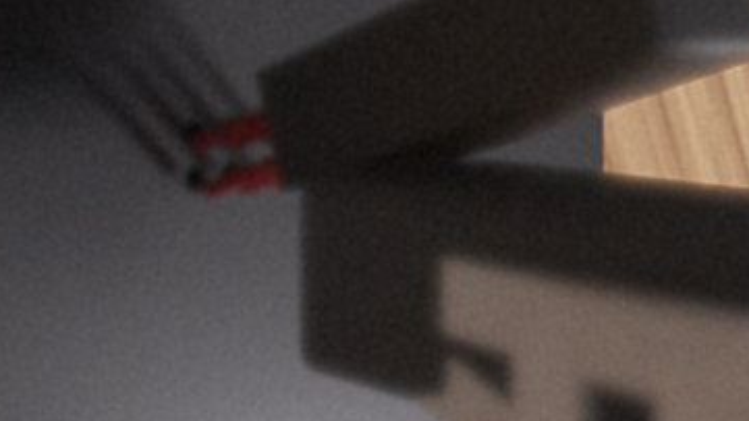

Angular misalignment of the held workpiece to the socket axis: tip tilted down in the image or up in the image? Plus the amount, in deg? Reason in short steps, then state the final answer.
Tip at (240, 164)
20 mm back along its center line: (511, 54)
If it were straight, that would be at (527, 204)
The difference has a component of 146.4 px up in the image
At about 22.4 px/mm, that's 146.4 / 22.4 = 6.5 mm
Its tail end leans asin(6.5 / 20) = 19° that way, so its tip points down in the image
So: down, 19°
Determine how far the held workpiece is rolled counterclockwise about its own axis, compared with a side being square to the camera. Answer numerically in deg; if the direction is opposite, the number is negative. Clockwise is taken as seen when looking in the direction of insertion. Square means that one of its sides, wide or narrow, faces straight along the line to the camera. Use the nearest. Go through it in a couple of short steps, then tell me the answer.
Across its tip, its midline runs from (233, 135) to (246, 192)
Square to the camera, that would run from (229, 136) to (251, 191)
So it's rolled about 13° clockwise
So: -13
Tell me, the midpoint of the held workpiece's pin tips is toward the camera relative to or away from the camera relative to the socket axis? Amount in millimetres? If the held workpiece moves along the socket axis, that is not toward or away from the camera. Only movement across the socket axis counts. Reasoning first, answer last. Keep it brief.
Tip at (240, 164), socket at (231, 151)
Gap along the axis ≈ 0.8 mm
Pushed straight in, it lands at (231, 162)
Its miss has a component of 1.5 px away from the camera
Scale that way ≈ 13.89 px/mm
Offset = 1.5 / 13.89 = 0.1 mm
So: away, 0.1 mm
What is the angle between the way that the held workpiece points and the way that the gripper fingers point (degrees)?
19°
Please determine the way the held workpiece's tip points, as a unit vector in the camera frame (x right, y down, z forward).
[-0.57, 0.33, 0.75]
